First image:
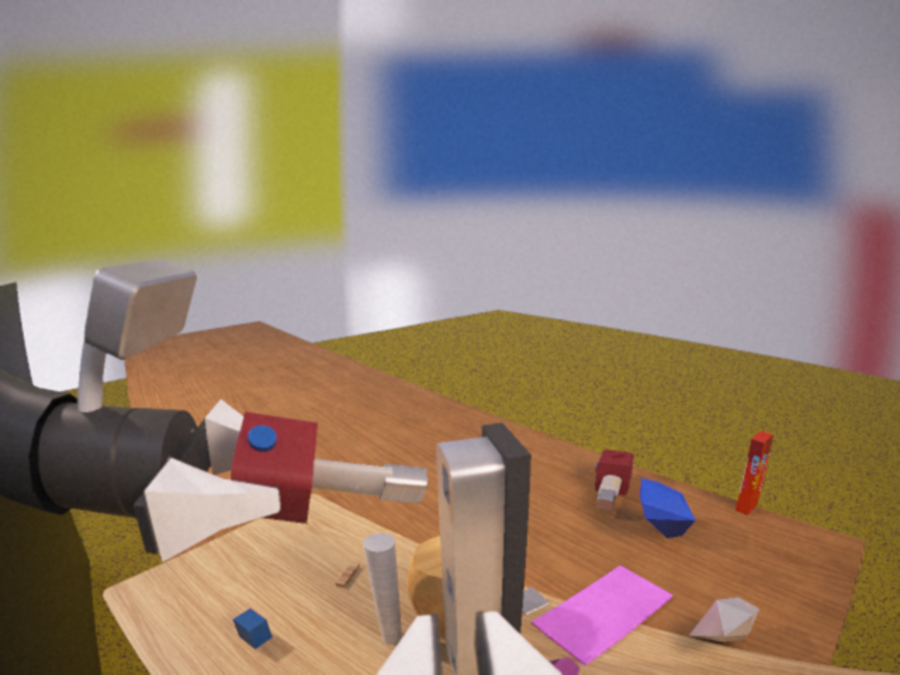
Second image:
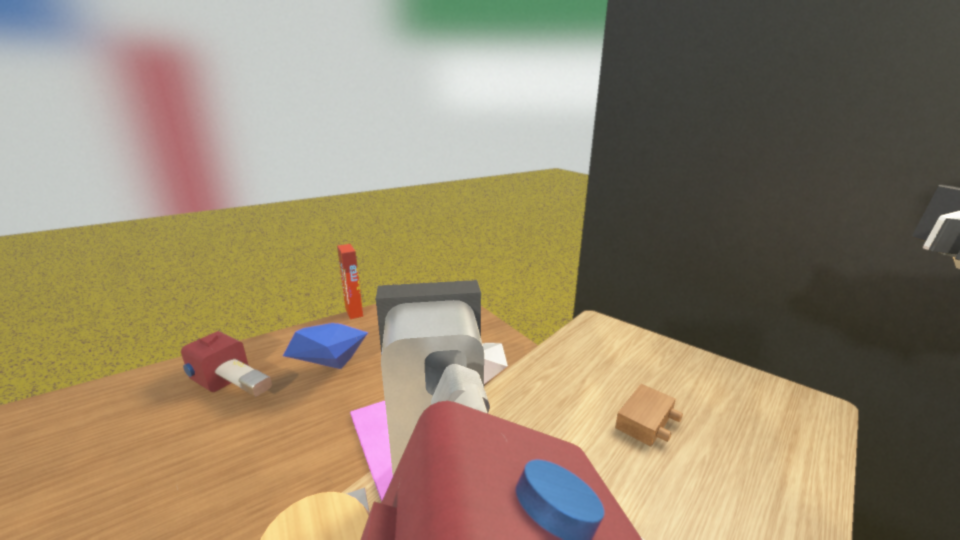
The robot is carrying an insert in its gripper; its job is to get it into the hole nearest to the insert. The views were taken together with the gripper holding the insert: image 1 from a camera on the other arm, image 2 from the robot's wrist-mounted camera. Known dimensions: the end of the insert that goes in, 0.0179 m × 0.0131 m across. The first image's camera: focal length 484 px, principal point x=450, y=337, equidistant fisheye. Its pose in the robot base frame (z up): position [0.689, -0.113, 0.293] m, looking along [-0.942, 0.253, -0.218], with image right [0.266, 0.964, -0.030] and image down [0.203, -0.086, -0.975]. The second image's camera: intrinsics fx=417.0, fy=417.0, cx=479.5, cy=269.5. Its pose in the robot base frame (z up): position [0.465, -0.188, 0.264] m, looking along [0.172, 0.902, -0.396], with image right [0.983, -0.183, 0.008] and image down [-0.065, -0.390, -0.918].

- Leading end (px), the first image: x=422, y=485
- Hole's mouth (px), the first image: x=446, y=484
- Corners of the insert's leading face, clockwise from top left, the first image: x=426, y=466, x=428, y=486, x=419, y=505, x=417, y=485
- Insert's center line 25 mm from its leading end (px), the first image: x=373, y=481
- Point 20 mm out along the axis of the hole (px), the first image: x=407, y=489
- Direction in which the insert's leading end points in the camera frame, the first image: [0.95, 0.16, 0.27]
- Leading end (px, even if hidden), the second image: x=455, y=389
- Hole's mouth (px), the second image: x=445, y=373
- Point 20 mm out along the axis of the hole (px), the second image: x=450, y=411
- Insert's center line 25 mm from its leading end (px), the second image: x=463, y=428
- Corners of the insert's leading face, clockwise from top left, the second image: x=448, y=361, x=481, y=373, x=461, y=417, x=428, y=405
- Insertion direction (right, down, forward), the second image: [-0.15, -0.39, 0.91]
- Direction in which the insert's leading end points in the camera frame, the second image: [-0.15, -0.16, 0.98]
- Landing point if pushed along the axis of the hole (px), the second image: x=452, y=367
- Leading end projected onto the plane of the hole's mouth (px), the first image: x=446, y=482
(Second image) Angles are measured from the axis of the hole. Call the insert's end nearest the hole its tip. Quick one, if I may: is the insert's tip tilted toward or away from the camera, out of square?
Away
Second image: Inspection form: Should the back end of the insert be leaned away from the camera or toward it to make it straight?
The back end should be leaned 14° away from the camera.
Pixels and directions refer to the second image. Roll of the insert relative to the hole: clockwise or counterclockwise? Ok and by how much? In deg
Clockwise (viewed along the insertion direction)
26° clockwise
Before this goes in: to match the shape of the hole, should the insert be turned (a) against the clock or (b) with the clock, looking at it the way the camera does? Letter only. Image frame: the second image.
a
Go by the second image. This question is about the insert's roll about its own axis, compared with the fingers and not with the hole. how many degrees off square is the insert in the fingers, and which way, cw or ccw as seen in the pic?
25° cw
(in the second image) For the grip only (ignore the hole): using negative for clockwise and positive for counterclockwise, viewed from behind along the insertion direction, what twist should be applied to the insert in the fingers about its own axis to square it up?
25°
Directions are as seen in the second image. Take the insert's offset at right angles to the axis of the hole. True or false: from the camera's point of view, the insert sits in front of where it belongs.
True
